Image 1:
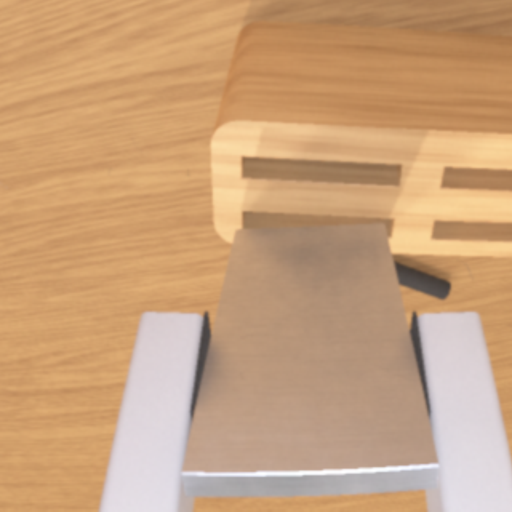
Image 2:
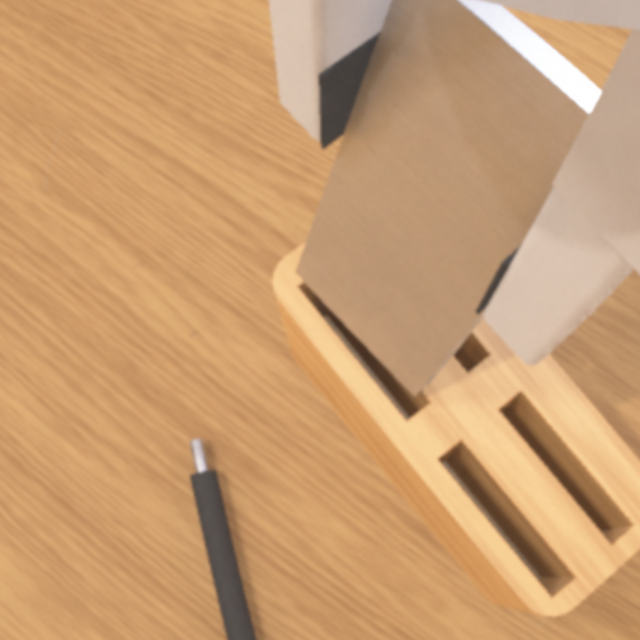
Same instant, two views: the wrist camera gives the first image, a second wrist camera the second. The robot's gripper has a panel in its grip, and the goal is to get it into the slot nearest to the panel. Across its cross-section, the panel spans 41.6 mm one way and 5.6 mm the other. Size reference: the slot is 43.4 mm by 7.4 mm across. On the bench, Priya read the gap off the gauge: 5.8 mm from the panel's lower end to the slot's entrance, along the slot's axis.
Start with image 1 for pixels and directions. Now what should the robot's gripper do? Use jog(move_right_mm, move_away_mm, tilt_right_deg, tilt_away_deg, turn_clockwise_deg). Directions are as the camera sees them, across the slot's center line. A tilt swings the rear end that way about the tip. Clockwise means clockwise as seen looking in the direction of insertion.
jog(2.0, 1.3, -1, 17, 5)
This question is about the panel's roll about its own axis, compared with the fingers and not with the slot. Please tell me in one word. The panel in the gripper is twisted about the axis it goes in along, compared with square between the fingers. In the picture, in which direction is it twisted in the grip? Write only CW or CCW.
CCW
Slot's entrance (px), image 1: (317, 225)
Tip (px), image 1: (310, 235)
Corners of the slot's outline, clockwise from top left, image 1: (242, 211), (394, 219), (391, 238), (242, 231)
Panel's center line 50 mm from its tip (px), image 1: (310, 330)
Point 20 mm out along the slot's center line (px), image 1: (316, 274)
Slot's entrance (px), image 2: (362, 343)
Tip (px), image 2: (361, 327)
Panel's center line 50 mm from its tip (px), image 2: (424, 213)
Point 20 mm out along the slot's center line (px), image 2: (363, 319)
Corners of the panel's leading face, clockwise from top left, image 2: (294, 272), (311, 260), (430, 382), (414, 397)
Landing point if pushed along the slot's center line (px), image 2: (361, 334)
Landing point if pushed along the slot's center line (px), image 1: (310, 221)
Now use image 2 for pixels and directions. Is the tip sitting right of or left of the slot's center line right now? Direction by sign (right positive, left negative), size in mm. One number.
-0.4
